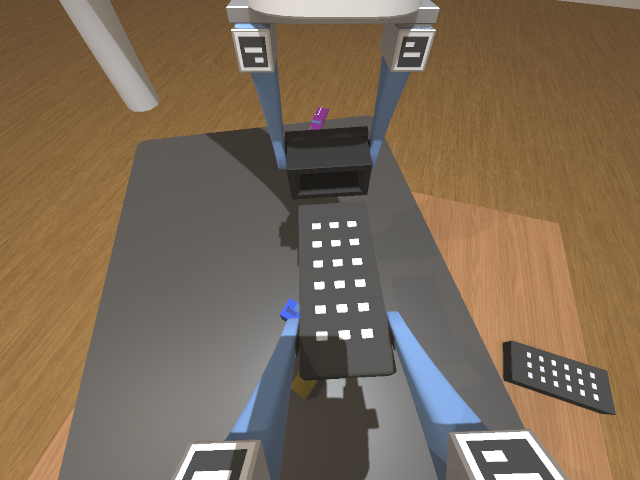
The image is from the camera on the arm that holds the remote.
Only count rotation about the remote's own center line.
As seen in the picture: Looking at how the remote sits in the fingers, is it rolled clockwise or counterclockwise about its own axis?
clockwise
